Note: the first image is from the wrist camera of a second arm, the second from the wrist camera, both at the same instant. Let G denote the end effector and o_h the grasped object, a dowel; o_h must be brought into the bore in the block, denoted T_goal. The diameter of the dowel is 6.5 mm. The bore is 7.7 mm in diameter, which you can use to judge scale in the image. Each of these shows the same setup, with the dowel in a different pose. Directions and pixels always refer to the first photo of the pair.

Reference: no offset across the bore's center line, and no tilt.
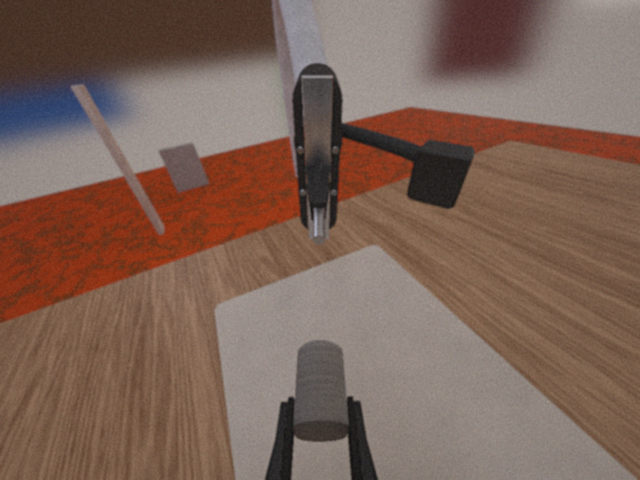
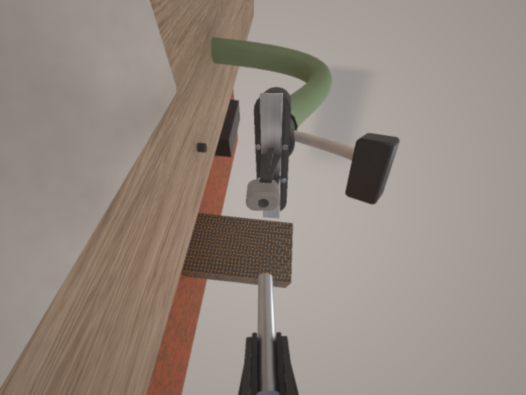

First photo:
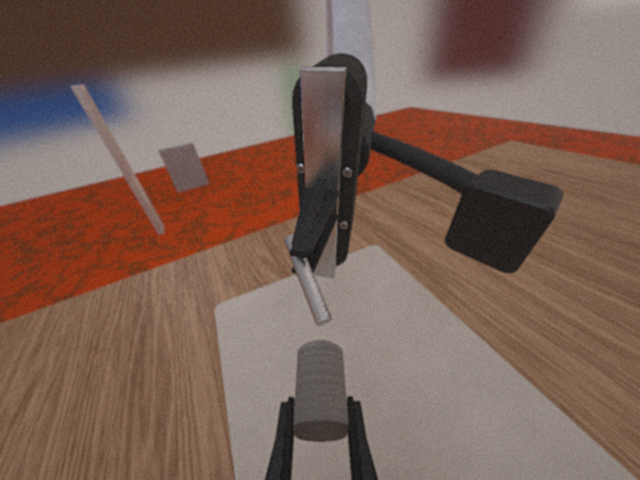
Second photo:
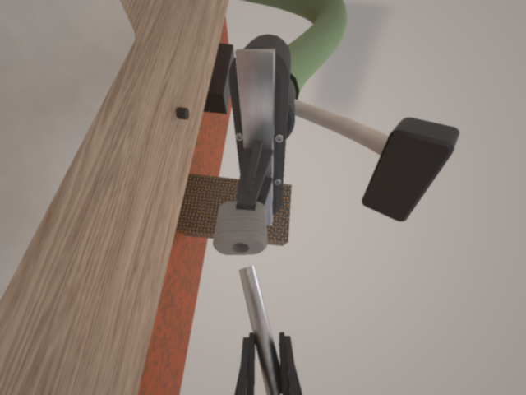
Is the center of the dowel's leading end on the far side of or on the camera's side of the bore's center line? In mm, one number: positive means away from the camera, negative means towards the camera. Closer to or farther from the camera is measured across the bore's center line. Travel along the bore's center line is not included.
-3

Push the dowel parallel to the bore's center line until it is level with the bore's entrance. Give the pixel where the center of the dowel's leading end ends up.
[324, 350]

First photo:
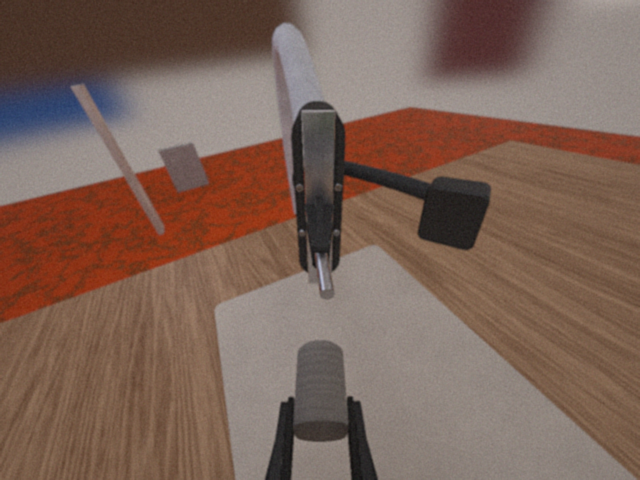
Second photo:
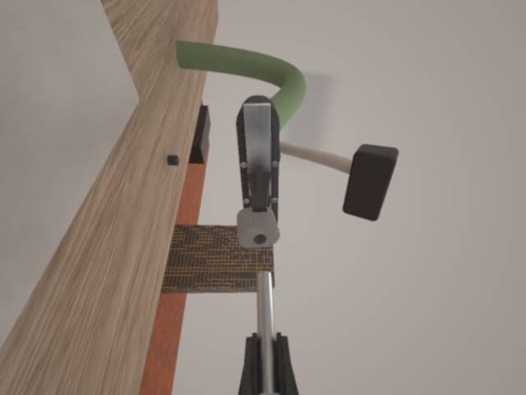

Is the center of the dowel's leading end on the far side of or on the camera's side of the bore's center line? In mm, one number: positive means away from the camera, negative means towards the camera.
+2

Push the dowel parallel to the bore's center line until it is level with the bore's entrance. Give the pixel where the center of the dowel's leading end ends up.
[329, 356]

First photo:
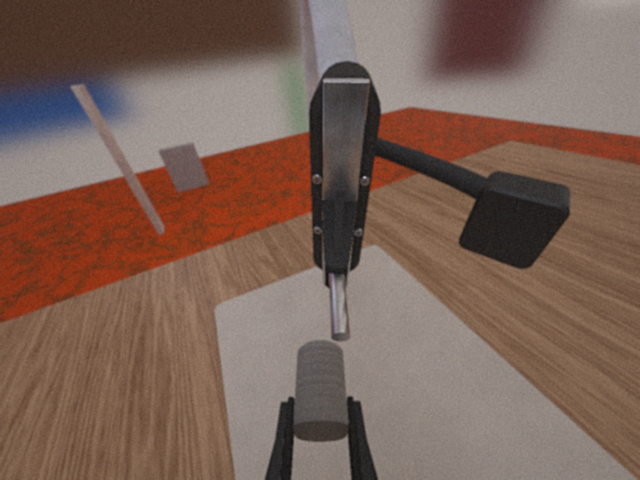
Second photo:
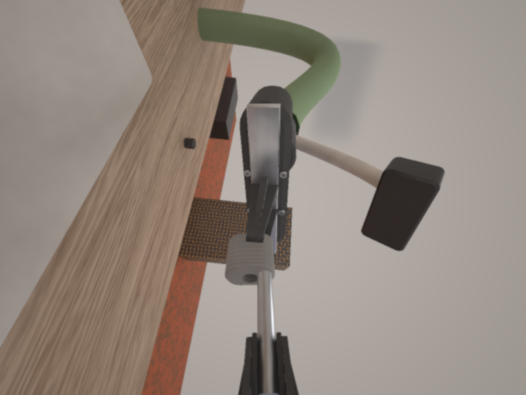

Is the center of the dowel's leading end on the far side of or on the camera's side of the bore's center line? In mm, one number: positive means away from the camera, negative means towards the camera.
-7

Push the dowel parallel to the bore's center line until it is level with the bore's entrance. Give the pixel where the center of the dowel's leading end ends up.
[341, 344]
